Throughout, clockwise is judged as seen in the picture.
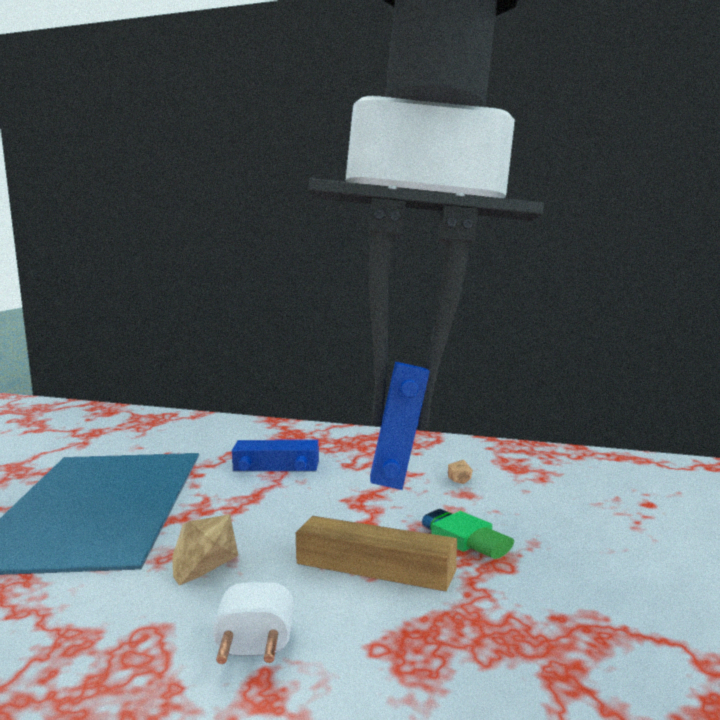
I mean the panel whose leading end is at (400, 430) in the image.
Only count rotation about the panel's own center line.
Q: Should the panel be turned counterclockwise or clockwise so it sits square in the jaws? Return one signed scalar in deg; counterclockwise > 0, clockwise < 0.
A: 7

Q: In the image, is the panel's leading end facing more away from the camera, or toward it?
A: Toward
